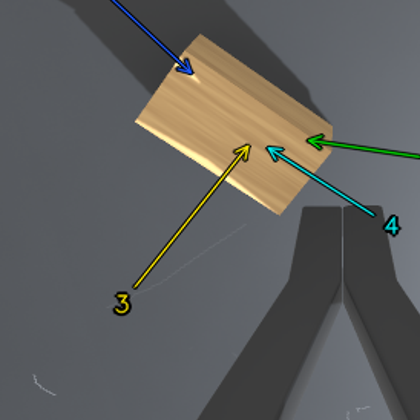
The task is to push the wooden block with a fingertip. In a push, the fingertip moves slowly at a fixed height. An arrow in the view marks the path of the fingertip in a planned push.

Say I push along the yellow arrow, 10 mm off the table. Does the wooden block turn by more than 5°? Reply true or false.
true
